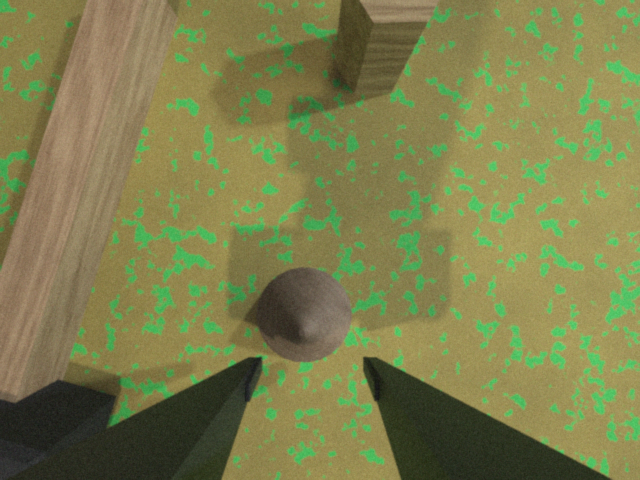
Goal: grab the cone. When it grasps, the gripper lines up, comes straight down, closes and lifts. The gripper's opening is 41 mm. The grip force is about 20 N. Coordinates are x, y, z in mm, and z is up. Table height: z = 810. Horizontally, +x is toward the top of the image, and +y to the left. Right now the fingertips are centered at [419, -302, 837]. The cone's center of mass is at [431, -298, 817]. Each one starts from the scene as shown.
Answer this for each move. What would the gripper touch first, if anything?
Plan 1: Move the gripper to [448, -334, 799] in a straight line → The cone
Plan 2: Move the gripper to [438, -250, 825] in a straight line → The cone
